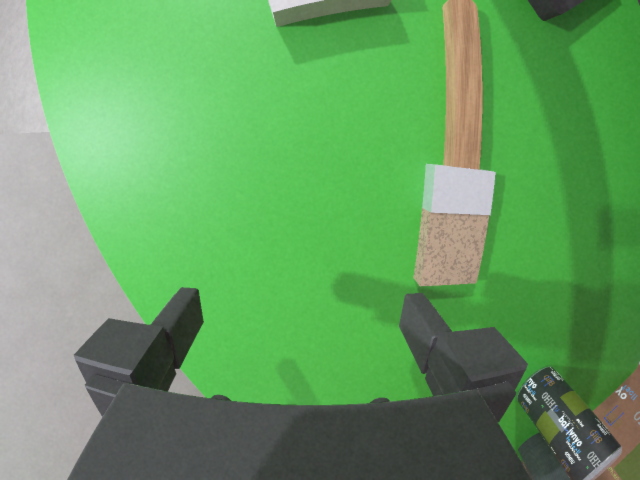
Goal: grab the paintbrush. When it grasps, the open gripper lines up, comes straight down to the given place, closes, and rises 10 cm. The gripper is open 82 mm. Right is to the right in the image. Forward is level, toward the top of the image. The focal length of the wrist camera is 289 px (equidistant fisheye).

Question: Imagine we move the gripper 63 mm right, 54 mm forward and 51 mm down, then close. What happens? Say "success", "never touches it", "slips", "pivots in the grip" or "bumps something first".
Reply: bumps something first

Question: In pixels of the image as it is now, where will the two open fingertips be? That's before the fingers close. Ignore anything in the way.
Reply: (343, 159) and (480, 173)

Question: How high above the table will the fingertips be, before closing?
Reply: 8 mm
